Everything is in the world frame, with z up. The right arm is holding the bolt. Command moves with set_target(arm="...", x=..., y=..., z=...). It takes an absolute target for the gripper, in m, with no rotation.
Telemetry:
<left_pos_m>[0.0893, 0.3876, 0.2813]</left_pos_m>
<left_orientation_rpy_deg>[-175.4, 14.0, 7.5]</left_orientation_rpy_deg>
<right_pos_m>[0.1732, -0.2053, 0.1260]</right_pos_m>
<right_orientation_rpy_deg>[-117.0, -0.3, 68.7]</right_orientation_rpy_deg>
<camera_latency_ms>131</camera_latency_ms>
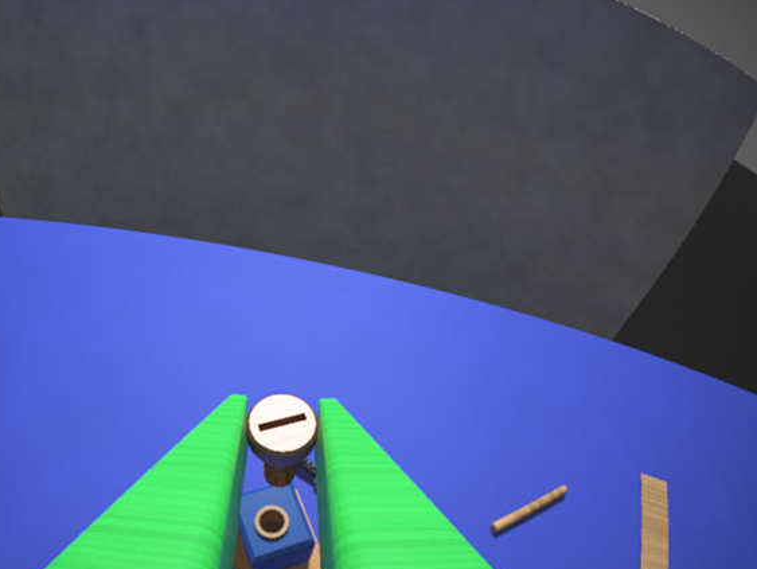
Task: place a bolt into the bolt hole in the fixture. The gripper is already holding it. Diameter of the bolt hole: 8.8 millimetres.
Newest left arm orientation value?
[-175.4, 14.0, 7.5]

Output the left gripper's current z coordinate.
0.2813

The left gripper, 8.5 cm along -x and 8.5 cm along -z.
set_target(arm="left", x=0.0043, y=0.3876, z=0.1963)
